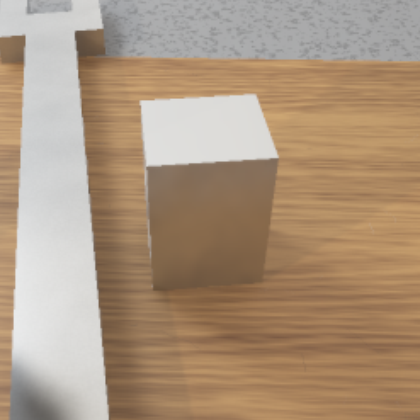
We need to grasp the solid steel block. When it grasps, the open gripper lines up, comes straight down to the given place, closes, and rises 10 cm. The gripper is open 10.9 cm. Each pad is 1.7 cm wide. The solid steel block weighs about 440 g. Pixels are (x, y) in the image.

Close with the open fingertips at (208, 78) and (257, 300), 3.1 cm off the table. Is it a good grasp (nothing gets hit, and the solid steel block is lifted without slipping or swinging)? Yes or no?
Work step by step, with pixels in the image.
Way in: clear.
The fingers overlap it by 1.8 cm from their tips.
Width at the pads: 3.2 cm
Once gripped, the pads press on it head-on.
Weight: about 440 g
Center of mass: (203, 194), 0.8 cm horizontally from the middle of where it's gripped
The pads can hold that.
Answer: Yes
